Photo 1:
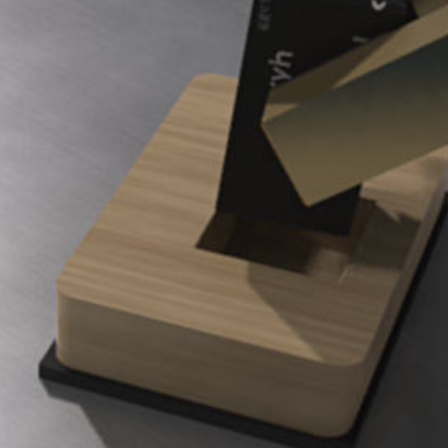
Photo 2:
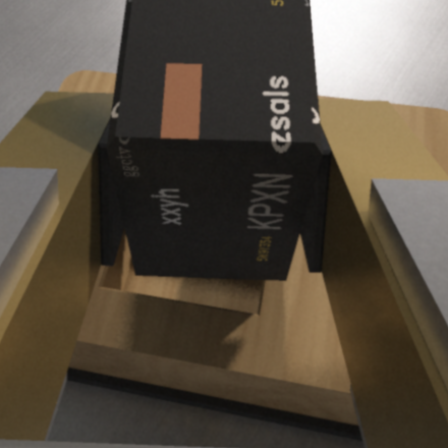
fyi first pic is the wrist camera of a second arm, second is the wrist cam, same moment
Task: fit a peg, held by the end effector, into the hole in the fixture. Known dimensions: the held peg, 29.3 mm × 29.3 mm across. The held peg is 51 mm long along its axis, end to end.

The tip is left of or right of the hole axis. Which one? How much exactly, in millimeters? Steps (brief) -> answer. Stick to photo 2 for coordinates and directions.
Tip at (212, 211), hole at (194, 227)
Gap along the axis ≈ 4.8 mm
Pushed straight in, it lands at (214, 223)
Its miss has a component of 19.9 px right
Scale that way ≈ 4.7 px/mm
Offset = 19.9 / 4.7 = 4.2 mm
So: Right, 4.2 mm

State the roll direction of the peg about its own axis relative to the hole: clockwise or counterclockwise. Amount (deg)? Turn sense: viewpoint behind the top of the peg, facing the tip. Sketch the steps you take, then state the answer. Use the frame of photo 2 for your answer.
Across its tip, its midline runs from (147, 209) to (277, 214)
Matched to the hole, that would run from (149, 199) to (276, 224)
So it's rolled about 10° counterclockwise
So: Counterclockwise, 10 deg

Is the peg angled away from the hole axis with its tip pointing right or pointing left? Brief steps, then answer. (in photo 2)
Tip at (212, 211)
50 mm back along its center line: (216, 64)
If it were straight, that would be at (188, 45)
The difference has a component of 23.9 px right
At about 6.71 px/mm, that's 23.9 / 6.71 = 3.6 mm
Its top leans asin(3.6 / 50) = 4° that way, so its tip points left
So: Left

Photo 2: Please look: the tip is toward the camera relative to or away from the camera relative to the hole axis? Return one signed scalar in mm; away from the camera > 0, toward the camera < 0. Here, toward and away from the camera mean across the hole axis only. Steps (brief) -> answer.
Photo 2: tip at (212, 211), hole at (194, 227)
Photo 1: tip at (287, 194), hole at (287, 224)
Let g be the gap along the axis, d the offset away from photo 2's camera, and s the offset to the right in photo 2
s ≈ 4.2 mm
In photo 2 it looks 2.5 mm out along the axis: 0.49 g + 0.87 d - 0.03 s = 2.5
In photo 1 it looks 6.3 mm out along the axis: 0.82 g - 0.08 d + 0.56 s = 6.3
Solving: g = 4.8 mm, d = 0.3 mm
So: 0.3
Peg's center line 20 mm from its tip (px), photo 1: (305, 111)
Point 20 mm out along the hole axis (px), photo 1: (298, 145)
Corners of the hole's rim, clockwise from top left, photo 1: (241, 171), (375, 201), (338, 281), (196, 247)
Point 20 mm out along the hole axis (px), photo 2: (185, 176)
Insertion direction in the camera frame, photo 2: [0.09, 0.63, 0.77]
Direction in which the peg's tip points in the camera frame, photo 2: [0.00, 0.57, 0.82]
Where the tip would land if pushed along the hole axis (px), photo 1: (285, 212)

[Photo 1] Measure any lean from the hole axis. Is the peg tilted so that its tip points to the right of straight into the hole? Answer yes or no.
no
